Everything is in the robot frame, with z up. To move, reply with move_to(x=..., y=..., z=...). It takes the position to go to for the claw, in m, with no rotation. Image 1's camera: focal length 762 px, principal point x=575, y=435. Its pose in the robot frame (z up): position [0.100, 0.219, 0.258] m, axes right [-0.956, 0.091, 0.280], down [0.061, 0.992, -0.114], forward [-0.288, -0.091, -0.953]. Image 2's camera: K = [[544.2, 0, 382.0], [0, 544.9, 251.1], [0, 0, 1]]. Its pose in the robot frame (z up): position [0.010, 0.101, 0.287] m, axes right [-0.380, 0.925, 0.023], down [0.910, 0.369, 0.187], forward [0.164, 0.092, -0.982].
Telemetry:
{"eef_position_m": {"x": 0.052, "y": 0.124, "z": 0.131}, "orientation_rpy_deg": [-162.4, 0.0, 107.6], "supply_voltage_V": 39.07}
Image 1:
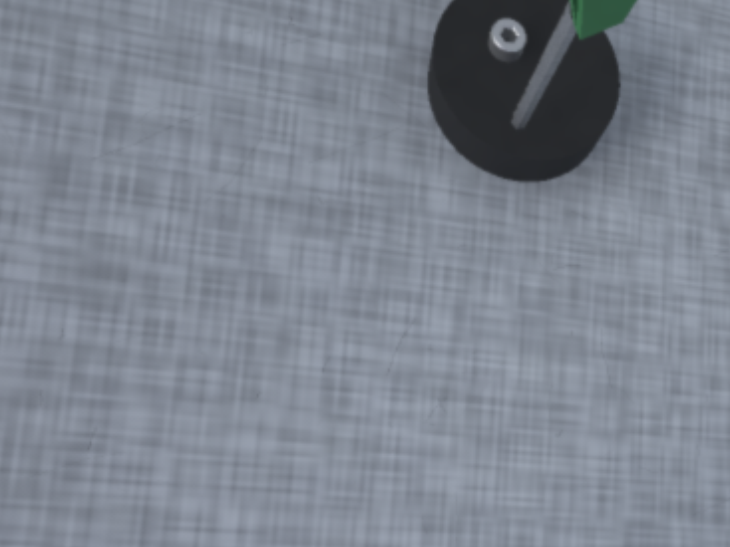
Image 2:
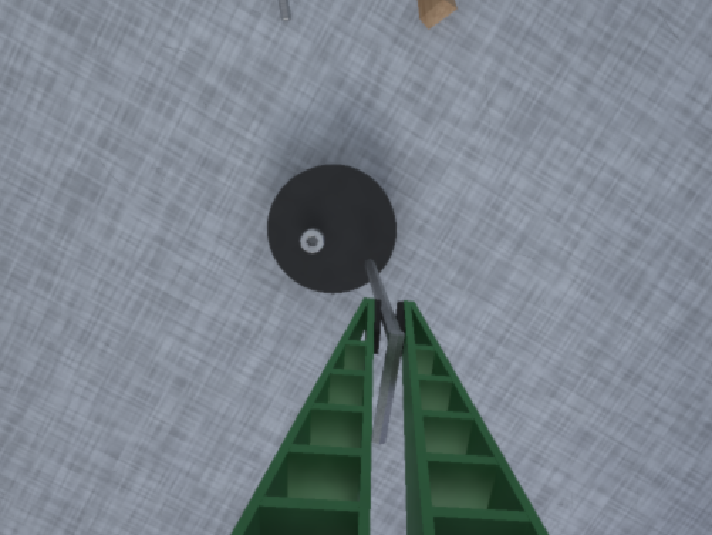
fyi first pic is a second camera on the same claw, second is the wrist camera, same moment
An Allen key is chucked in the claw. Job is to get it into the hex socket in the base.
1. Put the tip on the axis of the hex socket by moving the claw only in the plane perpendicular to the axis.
move_to(x=0.052, y=0.099, z=0.131)

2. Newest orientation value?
[-162.4, 0.0, 107.6]

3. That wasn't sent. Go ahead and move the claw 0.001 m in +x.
move_to(x=0.053, y=0.124, z=0.131)
